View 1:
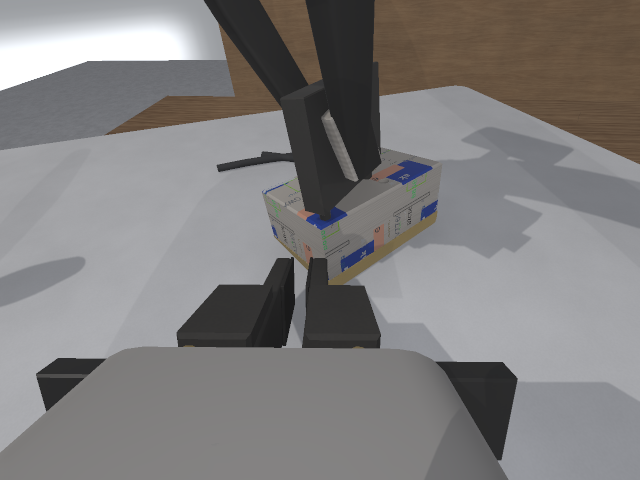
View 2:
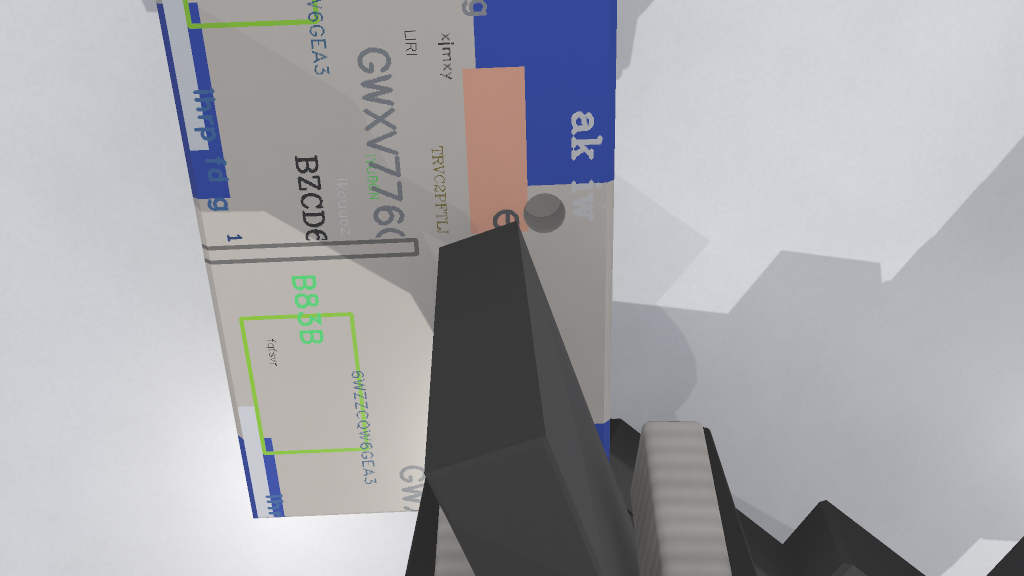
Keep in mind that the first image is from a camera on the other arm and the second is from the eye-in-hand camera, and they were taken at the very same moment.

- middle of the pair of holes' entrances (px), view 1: (355, 195)
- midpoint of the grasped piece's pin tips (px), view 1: (348, 196)
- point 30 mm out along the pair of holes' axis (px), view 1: (351, 133)
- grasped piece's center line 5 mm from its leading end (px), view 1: (347, 187)
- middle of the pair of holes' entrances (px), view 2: (546, 344)
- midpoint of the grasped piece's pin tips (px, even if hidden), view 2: (541, 373)
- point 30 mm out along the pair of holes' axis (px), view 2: (564, 472)
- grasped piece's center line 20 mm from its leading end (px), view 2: (553, 460)
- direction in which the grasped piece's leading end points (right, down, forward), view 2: [-0.04, -0.45, 0.89]
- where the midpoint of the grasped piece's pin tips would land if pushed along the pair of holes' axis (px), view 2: (540, 370)
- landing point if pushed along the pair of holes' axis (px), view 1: (348, 198)

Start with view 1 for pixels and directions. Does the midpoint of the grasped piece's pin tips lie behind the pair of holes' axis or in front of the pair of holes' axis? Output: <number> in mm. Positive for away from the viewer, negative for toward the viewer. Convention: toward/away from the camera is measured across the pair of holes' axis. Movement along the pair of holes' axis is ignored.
-2

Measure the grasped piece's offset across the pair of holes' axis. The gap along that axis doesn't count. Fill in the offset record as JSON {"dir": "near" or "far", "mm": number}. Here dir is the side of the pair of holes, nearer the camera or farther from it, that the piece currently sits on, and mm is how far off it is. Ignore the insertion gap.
{"dir": "near", "mm": 2}

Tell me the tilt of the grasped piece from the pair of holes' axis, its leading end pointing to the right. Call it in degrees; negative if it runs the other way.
1

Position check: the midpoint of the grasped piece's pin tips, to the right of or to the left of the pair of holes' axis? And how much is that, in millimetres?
4 mm left

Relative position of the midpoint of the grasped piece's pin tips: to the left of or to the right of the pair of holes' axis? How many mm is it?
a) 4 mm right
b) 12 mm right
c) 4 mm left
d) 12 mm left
c

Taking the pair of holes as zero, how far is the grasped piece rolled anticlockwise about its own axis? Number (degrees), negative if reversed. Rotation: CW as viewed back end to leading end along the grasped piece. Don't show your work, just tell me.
18

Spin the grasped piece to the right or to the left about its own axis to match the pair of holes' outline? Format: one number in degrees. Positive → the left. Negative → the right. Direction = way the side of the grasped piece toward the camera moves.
18

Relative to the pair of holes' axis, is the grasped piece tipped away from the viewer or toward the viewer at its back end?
toward

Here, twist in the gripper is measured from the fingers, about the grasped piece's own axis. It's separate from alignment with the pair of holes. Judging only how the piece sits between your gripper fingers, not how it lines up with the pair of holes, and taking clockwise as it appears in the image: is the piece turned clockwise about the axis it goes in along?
No

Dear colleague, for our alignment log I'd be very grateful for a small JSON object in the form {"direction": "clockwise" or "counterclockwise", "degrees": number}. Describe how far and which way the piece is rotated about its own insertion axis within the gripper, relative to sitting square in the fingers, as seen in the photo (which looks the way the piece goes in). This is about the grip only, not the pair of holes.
{"direction": "counterclockwise", "degrees": 20}
